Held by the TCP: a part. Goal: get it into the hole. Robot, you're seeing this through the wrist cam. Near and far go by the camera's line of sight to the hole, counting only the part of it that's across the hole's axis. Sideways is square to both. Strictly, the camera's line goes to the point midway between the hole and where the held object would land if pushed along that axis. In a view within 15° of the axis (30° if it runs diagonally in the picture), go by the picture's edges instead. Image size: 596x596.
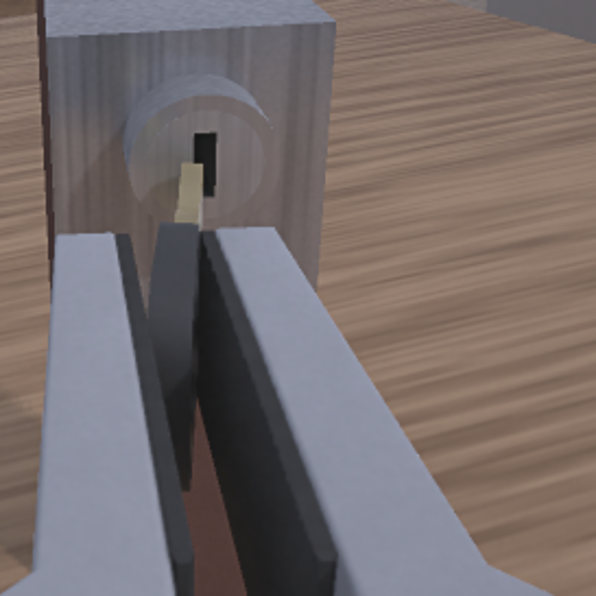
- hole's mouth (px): (204, 165)
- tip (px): (192, 183)
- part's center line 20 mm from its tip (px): (184, 263)
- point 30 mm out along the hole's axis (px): (259, 296)

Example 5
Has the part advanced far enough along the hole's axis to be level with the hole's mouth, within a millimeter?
yes
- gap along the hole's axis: 0 mm
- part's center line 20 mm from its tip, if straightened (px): (223, 265)

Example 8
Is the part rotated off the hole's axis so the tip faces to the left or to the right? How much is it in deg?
10° right

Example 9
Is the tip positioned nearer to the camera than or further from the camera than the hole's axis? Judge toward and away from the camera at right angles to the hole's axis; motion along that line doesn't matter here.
further
